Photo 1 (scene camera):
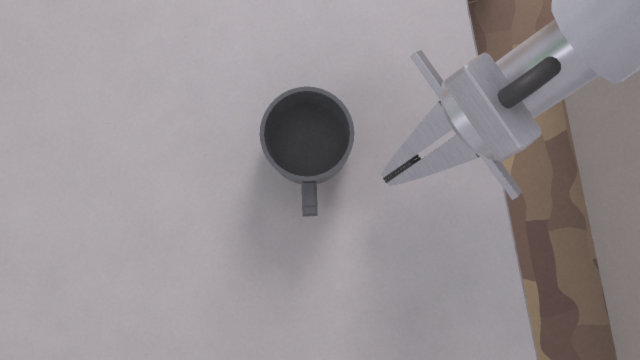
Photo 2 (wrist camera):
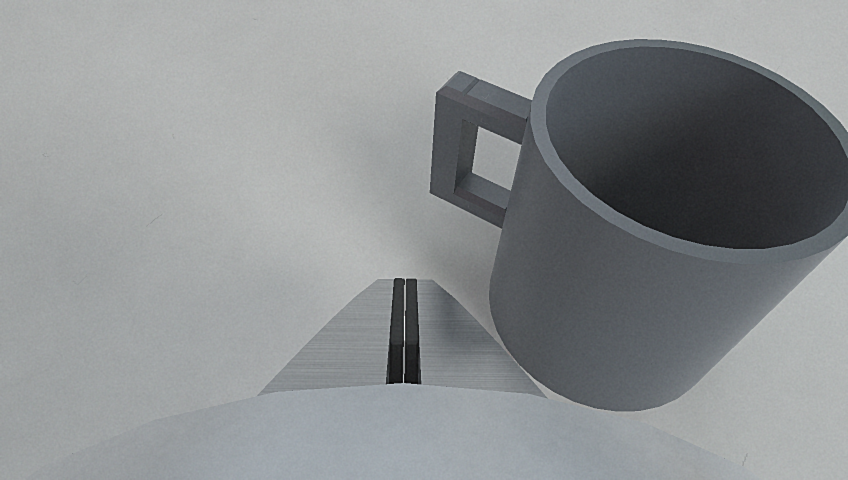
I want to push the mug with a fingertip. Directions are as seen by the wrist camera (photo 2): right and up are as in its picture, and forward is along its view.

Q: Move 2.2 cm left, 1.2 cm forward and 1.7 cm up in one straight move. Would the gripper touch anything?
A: No.
